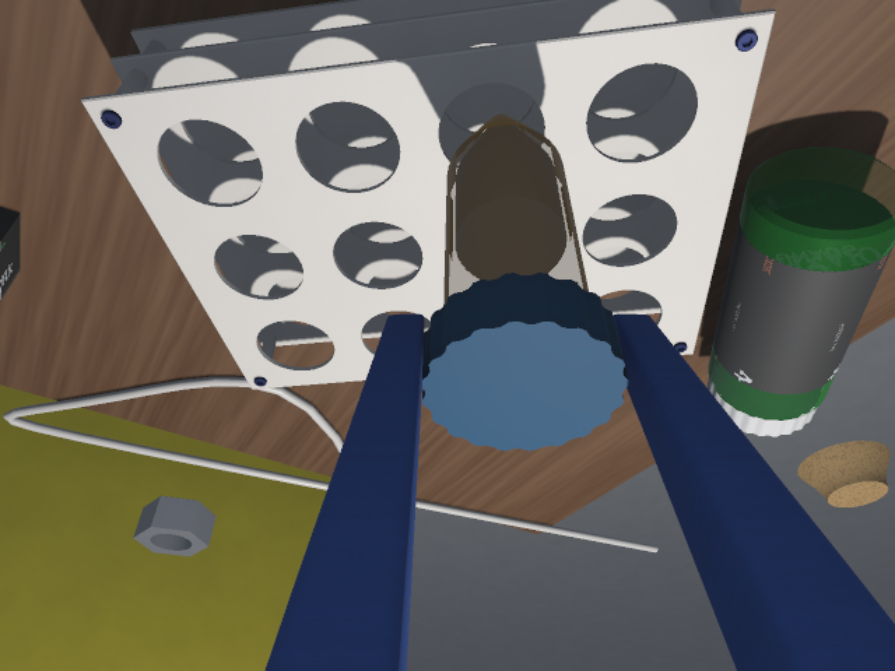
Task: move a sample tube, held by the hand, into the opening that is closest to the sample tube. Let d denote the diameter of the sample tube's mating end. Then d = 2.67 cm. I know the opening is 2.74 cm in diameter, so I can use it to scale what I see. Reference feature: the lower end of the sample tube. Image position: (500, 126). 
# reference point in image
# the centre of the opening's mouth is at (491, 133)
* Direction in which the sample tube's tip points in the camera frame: [0.01, -0.72, 0.69]
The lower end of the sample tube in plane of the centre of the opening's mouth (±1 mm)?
Yes
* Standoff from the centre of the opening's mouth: 0.3 mm
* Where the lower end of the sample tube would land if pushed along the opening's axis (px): (500, 125)
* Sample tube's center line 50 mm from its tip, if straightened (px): (514, 258)
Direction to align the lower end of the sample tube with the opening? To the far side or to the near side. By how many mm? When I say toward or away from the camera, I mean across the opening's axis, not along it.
Far side, 1.9 mm
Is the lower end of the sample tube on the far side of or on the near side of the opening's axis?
Near side
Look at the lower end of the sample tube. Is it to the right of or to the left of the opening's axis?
Right
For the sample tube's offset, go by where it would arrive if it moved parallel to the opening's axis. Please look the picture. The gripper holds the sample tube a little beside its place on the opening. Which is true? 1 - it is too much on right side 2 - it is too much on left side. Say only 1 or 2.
1
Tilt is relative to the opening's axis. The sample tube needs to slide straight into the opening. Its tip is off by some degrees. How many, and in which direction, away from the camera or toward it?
2.3 degrees, away from the camera.
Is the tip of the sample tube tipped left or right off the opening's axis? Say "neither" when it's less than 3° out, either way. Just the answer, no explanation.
neither
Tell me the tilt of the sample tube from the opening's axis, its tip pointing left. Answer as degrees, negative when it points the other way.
-0.5
